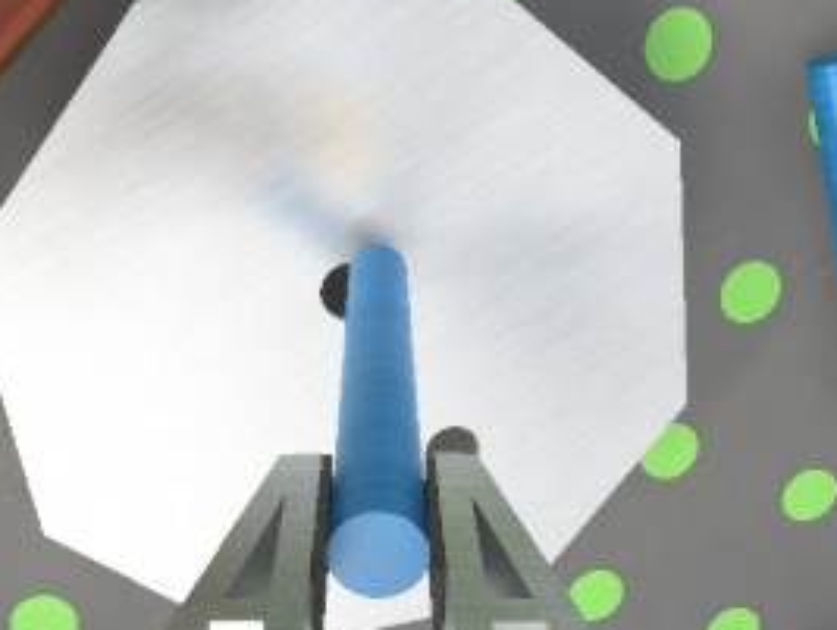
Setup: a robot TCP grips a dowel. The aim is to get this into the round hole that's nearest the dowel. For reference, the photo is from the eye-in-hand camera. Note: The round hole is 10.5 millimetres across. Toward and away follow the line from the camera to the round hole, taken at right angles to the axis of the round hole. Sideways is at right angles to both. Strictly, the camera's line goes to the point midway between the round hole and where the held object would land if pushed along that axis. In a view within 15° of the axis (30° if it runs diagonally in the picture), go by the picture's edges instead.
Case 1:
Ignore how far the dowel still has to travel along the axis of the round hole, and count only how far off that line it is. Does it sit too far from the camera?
No.
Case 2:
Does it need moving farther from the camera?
Yes.
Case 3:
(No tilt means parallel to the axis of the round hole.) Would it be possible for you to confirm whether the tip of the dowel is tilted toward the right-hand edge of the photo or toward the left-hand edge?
It is tilted toward the right-hand edge.
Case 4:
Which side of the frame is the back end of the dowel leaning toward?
Left
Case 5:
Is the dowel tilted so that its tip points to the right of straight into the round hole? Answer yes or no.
yes
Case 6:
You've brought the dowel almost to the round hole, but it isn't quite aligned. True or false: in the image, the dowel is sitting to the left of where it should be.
False
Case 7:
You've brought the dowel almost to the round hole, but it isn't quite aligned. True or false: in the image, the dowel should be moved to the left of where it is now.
True
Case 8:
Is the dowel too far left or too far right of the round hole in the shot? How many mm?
Right, 5.8 mm
